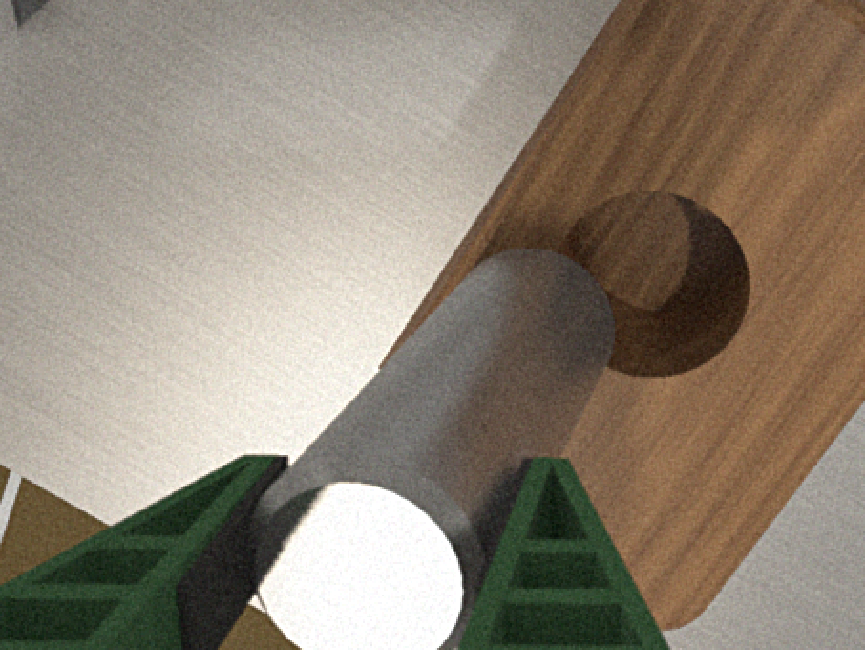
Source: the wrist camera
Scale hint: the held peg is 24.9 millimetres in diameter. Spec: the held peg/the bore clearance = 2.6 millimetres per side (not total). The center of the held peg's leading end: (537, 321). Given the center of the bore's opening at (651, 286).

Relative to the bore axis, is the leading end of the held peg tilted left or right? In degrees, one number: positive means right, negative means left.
5

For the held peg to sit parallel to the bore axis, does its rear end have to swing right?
yes

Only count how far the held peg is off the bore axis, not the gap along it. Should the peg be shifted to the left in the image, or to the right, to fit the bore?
It should be shifted to the right.

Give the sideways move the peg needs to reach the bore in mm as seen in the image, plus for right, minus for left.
+14.7 mm

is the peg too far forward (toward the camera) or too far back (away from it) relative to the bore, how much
too far back, 10.7 mm

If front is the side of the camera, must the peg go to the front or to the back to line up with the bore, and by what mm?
To the front, 10.7 mm.

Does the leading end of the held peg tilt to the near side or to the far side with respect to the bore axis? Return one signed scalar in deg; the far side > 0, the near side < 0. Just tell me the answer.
-2

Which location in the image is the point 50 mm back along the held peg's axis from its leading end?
(417, 492)

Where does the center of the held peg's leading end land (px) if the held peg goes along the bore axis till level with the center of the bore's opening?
(538, 318)
